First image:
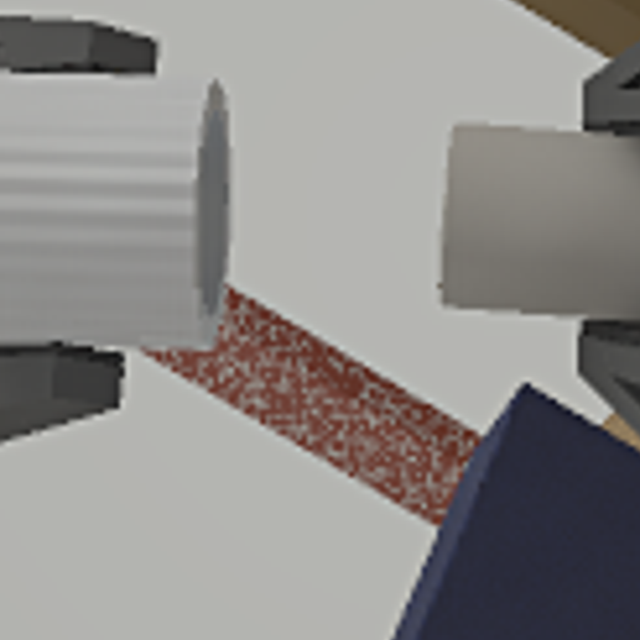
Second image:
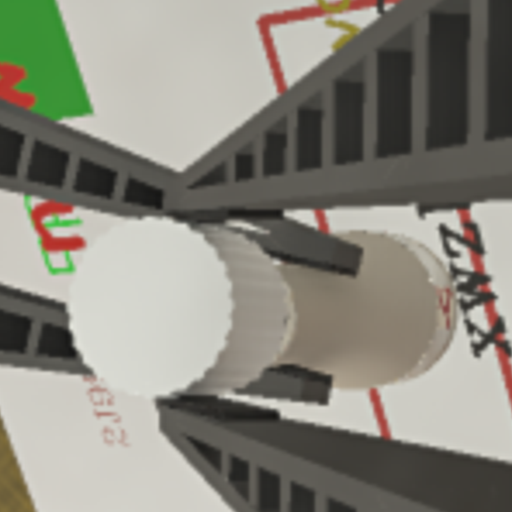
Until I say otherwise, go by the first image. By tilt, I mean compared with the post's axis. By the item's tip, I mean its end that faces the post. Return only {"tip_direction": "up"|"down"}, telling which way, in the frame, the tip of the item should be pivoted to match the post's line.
{"tip_direction": "down"}
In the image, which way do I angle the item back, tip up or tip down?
Tip down
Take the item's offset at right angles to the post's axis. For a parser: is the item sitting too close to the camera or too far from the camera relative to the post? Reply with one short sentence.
It is too far from the camera.
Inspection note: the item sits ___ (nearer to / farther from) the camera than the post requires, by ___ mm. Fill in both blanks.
Farther from, 1.9 mm
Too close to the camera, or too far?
Too far.
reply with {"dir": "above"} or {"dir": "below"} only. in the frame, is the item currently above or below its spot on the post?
{"dir": "below"}
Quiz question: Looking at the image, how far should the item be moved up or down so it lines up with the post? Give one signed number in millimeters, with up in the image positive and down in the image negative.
+1.4 mm
